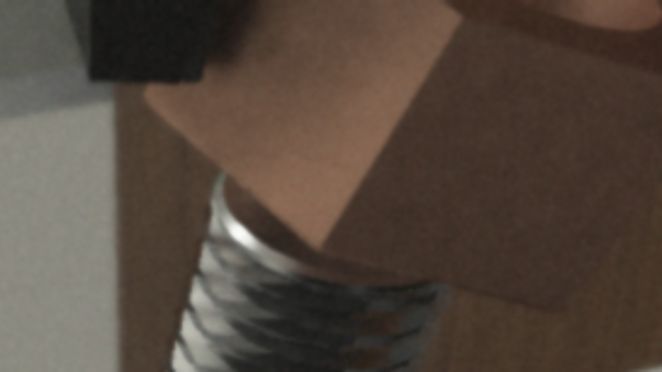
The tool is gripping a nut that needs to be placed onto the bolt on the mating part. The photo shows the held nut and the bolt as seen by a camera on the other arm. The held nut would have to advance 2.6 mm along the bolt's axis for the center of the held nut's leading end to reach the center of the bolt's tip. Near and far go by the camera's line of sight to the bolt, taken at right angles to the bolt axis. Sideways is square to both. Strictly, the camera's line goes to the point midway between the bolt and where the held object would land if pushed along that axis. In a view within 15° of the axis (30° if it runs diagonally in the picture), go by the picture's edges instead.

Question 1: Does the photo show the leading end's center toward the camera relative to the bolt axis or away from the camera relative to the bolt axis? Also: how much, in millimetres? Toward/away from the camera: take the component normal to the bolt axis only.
toward, 1 mm
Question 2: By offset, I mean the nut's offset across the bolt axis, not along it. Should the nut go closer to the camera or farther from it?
Farther
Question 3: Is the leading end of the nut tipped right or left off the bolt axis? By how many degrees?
left, 12 degrees
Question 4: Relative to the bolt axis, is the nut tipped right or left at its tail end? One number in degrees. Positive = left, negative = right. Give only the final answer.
-12
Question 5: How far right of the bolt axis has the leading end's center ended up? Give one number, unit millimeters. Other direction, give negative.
0
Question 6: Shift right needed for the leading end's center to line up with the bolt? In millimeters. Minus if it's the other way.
0
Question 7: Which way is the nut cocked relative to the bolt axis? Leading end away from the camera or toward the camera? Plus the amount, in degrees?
toward, 9 degrees
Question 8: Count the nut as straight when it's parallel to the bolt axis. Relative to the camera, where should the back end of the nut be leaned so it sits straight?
Toward the camera
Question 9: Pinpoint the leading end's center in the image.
[370, 165]
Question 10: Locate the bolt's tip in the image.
[343, 205]
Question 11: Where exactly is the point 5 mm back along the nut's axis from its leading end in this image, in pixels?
[447, 40]
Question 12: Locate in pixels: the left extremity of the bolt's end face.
[218, 175]
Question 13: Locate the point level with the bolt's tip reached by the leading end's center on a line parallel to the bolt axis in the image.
[348, 226]
